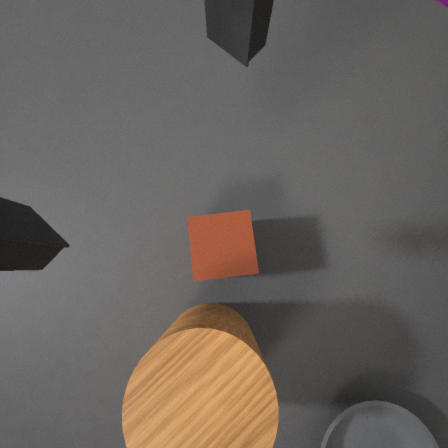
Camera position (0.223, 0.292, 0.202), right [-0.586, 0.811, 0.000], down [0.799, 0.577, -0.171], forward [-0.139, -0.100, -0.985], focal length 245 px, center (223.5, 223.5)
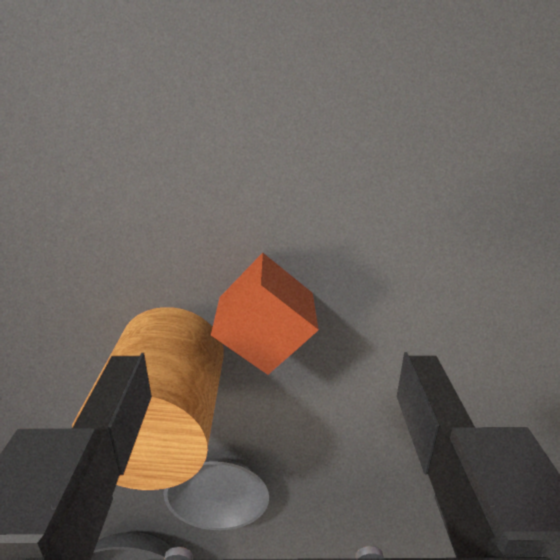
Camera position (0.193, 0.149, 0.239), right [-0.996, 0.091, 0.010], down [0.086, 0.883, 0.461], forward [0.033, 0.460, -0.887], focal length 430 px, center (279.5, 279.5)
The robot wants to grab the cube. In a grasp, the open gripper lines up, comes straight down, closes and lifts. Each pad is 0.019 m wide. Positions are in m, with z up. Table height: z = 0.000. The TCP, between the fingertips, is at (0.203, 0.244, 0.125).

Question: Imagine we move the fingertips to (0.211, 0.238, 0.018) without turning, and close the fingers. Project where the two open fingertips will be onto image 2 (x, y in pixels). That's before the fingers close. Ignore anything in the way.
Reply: (182, 240) and (336, 240)

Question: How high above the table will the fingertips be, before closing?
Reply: 0.018 m

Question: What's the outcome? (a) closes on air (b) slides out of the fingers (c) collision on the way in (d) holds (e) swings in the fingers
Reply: a
